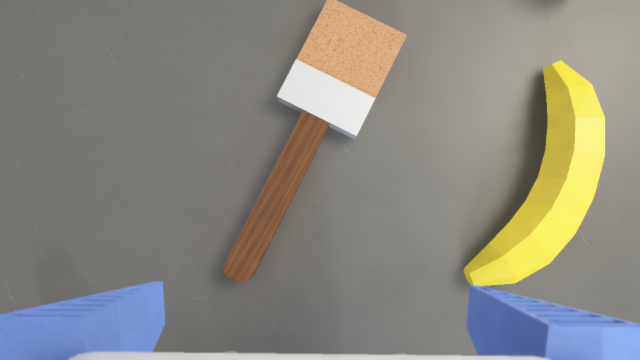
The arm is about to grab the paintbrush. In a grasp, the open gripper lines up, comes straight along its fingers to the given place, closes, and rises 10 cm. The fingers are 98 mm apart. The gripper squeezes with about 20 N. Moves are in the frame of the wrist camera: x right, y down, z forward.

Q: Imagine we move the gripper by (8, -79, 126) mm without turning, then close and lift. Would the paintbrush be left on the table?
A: Yes
